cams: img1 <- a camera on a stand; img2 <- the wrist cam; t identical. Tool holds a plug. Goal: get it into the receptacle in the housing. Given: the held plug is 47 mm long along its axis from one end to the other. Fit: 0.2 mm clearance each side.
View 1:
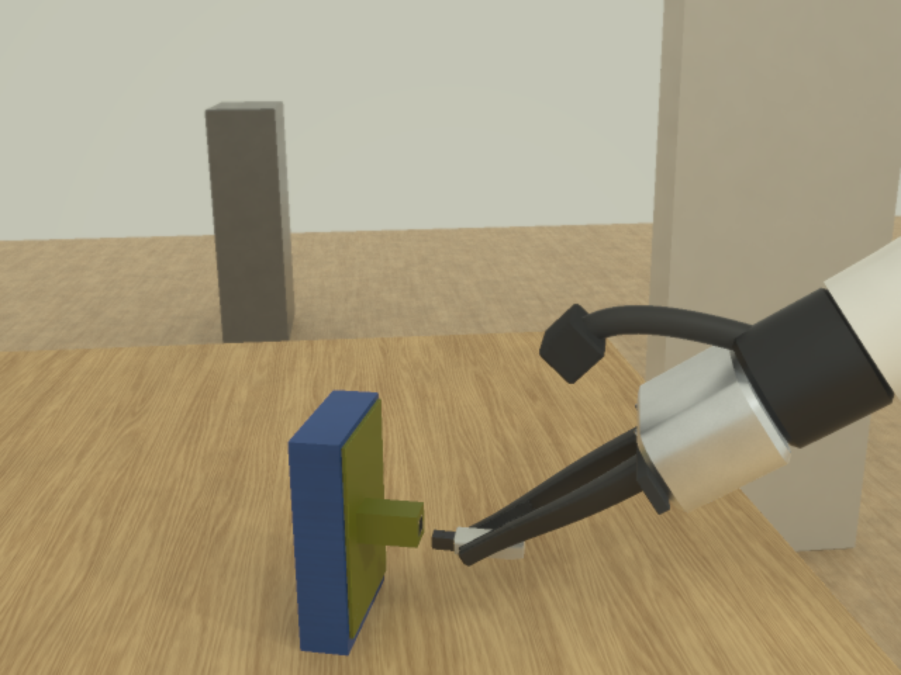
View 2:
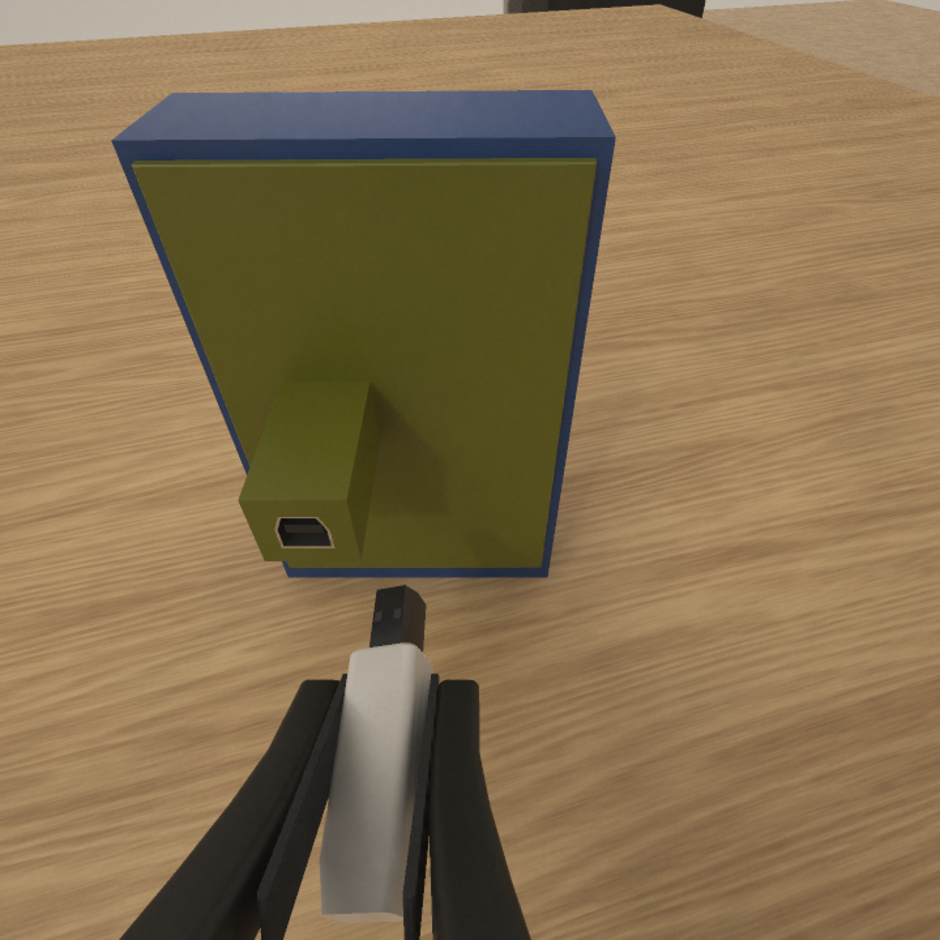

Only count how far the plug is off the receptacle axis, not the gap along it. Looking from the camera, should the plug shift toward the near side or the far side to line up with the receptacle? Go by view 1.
Near side
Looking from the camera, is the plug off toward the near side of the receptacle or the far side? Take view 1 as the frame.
Far side
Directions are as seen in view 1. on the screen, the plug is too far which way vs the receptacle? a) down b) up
a
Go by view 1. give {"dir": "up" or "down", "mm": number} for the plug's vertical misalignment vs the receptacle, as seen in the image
{"dir": "down", "mm": 6.3}
